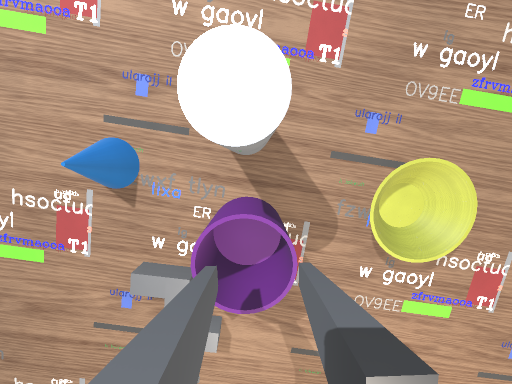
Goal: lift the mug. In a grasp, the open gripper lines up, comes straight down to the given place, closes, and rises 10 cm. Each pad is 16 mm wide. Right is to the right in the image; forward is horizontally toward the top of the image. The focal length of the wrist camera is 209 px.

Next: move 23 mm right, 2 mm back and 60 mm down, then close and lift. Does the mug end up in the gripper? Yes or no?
Yes

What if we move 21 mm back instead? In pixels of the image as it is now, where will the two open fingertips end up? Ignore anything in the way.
(218, 305) and (297, 302)

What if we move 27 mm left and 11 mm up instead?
(169, 286) and (258, 283)
